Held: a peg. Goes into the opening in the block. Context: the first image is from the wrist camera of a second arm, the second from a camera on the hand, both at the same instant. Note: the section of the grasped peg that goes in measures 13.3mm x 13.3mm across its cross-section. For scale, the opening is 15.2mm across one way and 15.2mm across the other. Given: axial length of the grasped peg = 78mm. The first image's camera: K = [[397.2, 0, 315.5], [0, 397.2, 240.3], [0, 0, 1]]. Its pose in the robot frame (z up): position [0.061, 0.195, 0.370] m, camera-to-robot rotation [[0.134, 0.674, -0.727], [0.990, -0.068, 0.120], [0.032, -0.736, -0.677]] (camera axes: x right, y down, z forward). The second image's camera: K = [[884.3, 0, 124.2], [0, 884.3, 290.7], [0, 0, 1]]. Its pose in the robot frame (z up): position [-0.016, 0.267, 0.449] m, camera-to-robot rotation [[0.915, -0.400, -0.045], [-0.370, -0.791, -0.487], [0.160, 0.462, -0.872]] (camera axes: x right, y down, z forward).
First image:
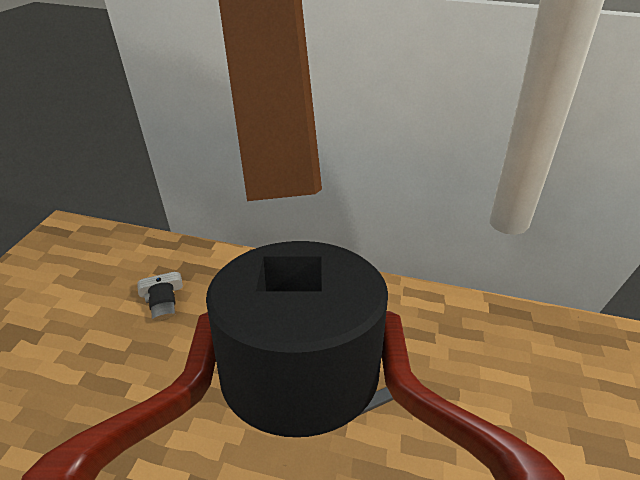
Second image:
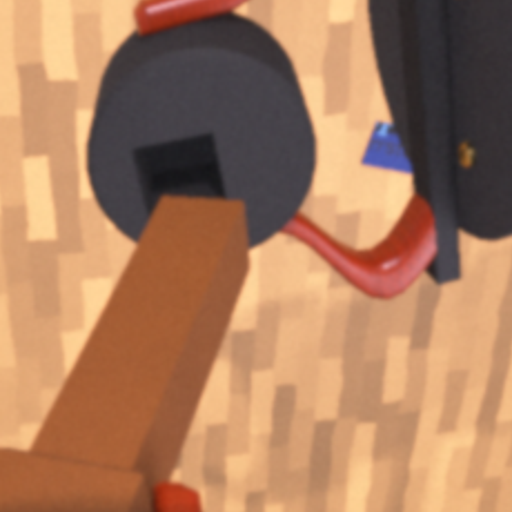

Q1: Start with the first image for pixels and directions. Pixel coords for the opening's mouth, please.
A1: (290, 272)

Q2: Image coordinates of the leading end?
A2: (287, 195)

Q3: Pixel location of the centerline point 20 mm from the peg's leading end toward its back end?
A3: (274, 94)

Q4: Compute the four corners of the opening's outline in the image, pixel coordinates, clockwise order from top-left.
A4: (263, 256), (321, 256), (322, 291), (255, 291)

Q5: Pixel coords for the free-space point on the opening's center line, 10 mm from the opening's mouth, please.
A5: (289, 236)

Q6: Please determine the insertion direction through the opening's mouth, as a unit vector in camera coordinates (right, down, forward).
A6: [0.00, 0.87, 0.49]

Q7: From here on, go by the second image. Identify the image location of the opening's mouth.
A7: (180, 178)

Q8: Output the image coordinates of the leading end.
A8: (207, 232)

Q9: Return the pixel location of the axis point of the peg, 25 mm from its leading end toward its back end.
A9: (159, 338)

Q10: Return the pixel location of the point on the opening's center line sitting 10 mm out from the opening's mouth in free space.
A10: (179, 203)

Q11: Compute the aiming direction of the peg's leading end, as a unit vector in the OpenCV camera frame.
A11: [0.34, -0.66, 0.68]

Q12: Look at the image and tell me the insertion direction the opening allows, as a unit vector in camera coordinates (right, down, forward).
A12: [0.05, -0.54, 0.84]

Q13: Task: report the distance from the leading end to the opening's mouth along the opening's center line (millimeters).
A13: 22.4

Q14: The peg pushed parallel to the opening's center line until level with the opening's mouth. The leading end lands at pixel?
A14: (204, 172)

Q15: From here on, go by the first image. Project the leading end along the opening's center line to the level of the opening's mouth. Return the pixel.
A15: (290, 283)

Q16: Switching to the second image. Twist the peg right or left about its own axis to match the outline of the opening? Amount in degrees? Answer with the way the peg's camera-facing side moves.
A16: 5° left

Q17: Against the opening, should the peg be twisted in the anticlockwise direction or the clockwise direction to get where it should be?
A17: anticlockwise

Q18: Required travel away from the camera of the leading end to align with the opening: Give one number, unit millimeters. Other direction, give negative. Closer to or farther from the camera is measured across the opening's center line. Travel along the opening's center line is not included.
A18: 1.0

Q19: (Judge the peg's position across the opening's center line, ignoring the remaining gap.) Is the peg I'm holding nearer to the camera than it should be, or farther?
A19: It's nearer than it should be.

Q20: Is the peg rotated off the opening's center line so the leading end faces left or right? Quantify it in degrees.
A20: 17° right

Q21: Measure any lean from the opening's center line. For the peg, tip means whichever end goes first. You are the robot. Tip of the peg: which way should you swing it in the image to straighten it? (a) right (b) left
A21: b

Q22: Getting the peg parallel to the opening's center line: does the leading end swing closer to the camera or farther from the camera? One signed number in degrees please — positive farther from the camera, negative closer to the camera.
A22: 10

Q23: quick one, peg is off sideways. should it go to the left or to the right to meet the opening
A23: to the left

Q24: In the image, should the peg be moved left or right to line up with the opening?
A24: Left

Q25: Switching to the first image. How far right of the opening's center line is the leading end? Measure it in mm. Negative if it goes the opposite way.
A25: -0.2
